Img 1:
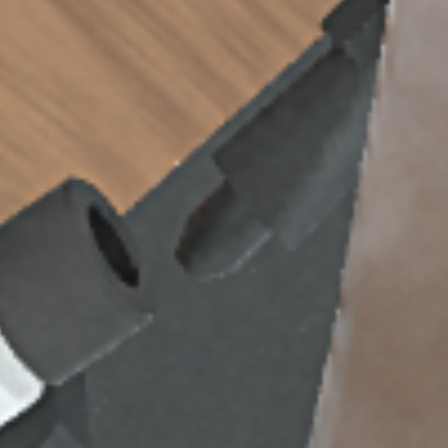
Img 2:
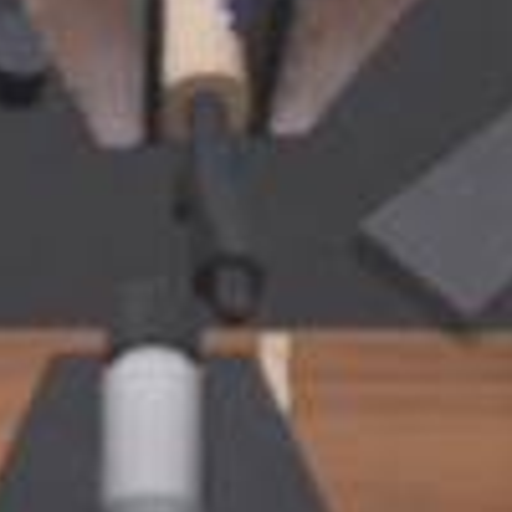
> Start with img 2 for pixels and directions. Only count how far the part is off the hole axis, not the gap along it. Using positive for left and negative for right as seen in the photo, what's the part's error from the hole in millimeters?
-8.1 mm

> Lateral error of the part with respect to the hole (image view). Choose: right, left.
Right

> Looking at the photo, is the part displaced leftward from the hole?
No

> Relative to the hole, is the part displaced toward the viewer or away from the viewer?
Away from the viewer

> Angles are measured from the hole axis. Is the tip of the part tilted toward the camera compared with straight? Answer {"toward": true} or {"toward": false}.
{"toward": true}

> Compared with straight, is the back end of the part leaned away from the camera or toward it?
Away from the camera

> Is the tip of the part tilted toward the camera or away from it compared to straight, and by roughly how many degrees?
Toward the camera, 12.1°

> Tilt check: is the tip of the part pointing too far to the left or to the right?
right

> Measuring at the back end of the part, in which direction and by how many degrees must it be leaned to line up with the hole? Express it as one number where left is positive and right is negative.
-3.7°

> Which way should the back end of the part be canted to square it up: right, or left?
It should be canted right.
